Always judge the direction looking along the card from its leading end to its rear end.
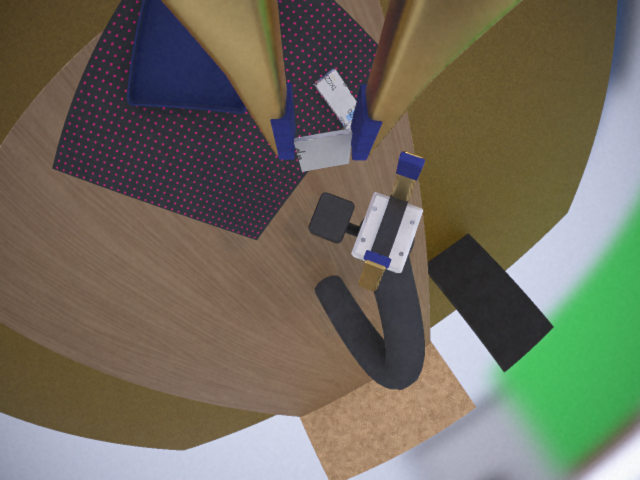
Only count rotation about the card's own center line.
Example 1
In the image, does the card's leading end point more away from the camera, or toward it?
away

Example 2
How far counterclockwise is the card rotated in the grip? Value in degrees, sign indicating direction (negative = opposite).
-10
